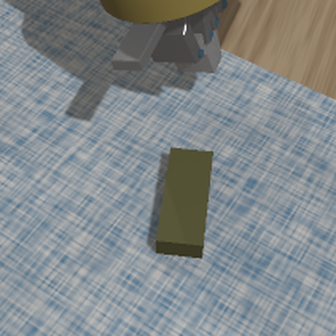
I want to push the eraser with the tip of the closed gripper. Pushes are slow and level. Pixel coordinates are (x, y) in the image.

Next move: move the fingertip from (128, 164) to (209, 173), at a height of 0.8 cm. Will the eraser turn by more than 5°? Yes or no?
Yes

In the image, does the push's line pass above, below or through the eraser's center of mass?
Above it

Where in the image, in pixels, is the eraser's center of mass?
(185, 200)
